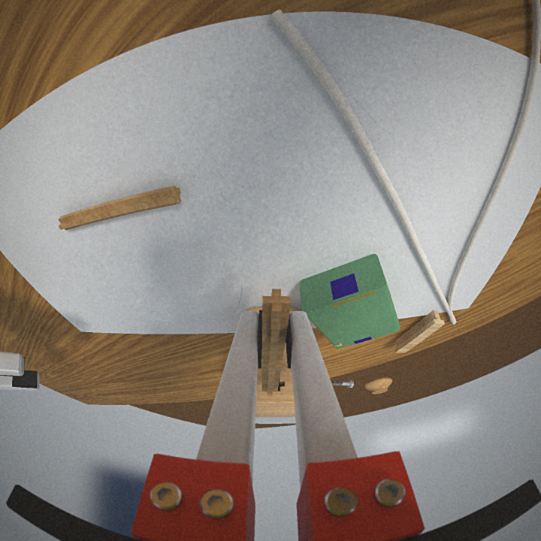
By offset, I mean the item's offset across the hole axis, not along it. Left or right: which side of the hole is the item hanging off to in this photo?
left
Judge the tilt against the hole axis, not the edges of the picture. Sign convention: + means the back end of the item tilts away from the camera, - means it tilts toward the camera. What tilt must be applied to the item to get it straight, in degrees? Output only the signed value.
-4.4
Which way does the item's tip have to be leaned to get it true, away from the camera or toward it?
Away
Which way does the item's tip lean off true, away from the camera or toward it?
Toward
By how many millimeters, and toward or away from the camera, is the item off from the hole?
6.8 mm toward the camera.
